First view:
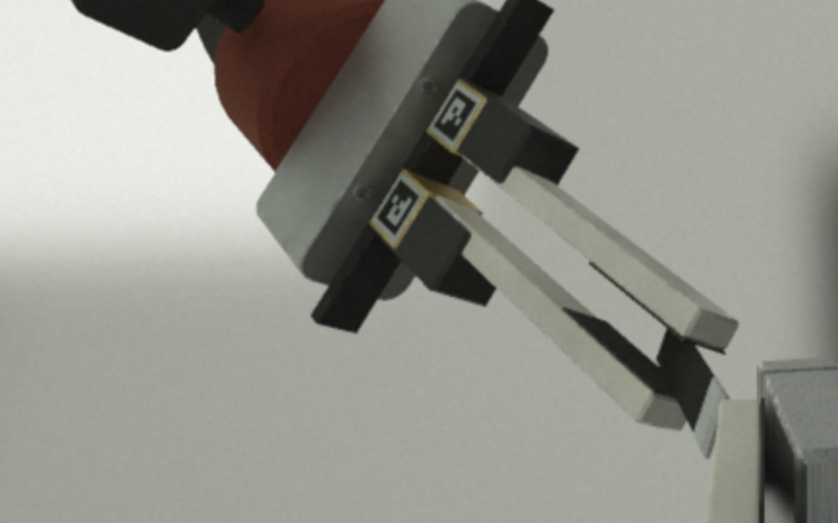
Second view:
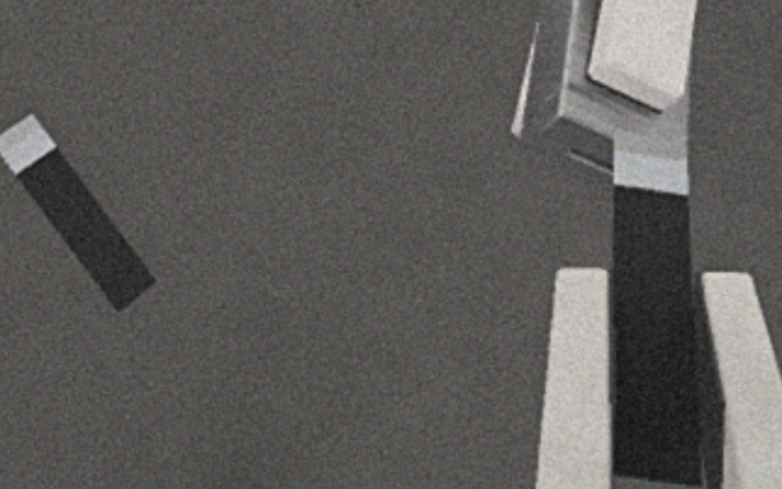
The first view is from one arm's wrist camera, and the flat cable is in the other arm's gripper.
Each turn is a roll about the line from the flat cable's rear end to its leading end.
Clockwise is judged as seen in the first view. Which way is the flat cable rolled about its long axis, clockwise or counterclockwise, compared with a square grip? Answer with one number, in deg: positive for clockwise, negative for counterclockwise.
-11
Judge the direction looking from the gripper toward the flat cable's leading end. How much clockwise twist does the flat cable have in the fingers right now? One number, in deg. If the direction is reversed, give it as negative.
11
